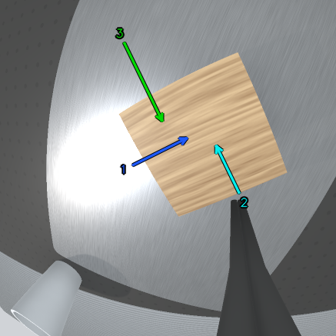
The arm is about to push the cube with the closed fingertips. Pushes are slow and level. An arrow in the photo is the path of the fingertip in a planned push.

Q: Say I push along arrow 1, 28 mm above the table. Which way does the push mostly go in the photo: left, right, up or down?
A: right

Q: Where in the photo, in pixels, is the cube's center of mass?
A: (207, 129)

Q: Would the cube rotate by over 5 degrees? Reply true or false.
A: false
